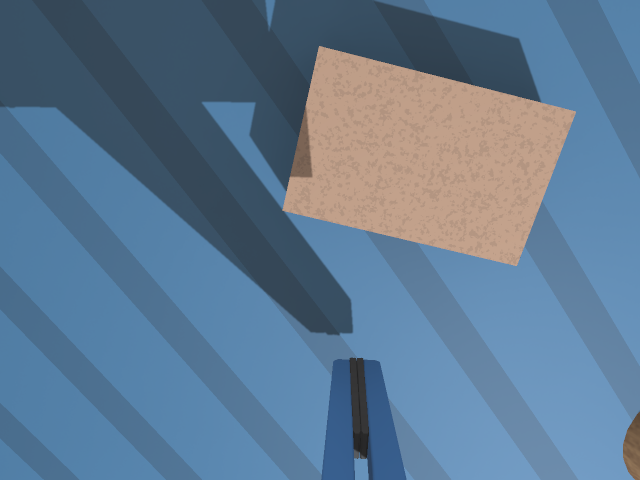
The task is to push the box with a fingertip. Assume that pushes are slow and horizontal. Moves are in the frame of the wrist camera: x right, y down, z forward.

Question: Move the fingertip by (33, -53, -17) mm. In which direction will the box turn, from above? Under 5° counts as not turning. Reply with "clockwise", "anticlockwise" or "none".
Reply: anticlockwise

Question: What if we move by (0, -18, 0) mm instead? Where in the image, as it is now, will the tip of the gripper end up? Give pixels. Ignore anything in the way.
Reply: (355, 314)

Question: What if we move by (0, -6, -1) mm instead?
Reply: (355, 351)
